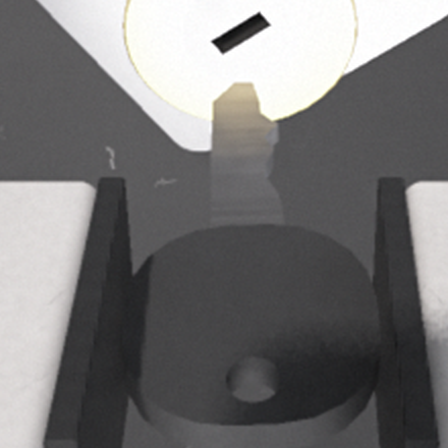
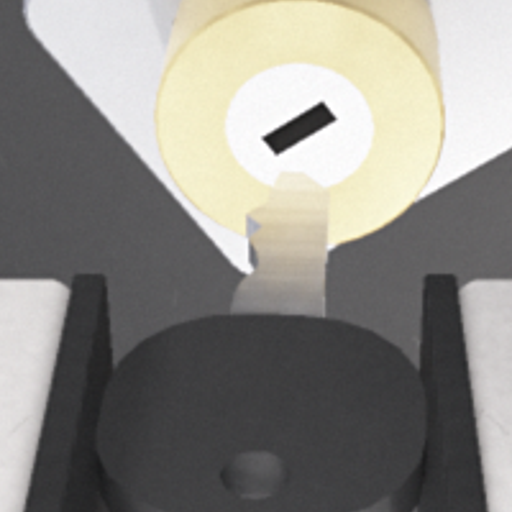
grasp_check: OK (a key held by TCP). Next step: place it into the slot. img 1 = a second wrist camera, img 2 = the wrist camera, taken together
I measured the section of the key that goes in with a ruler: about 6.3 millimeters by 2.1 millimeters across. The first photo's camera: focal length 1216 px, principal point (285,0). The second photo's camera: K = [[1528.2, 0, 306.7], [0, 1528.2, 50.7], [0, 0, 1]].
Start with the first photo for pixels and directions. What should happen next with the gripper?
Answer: Tilt the key's back end 2° towards the camera, pivoting on its tip. Turn it 35° counterclockwise, as seen from its back end. Then guide it straight in.
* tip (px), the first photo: (243,90)
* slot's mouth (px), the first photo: (240,33)
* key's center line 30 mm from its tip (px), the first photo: (251,331)
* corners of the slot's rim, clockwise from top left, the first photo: (208,40), (259,9), (273,25), (222,55)
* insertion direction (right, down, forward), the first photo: [-0.03, -0.53, 0.84]
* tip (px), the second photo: (291,182)
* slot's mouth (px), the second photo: (299,128)
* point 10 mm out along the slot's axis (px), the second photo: (294,192)
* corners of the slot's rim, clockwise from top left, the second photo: (259,137), (323,99), (339,119), (276,157)
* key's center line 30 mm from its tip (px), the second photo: (263,431)
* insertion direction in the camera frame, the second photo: [0.03, -0.46, 0.89]
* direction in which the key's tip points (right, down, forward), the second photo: [0.05, -0.43, 0.90]
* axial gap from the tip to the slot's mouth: 0.0093 m
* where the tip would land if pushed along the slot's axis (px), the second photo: (296,123)
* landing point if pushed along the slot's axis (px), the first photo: (243,36)
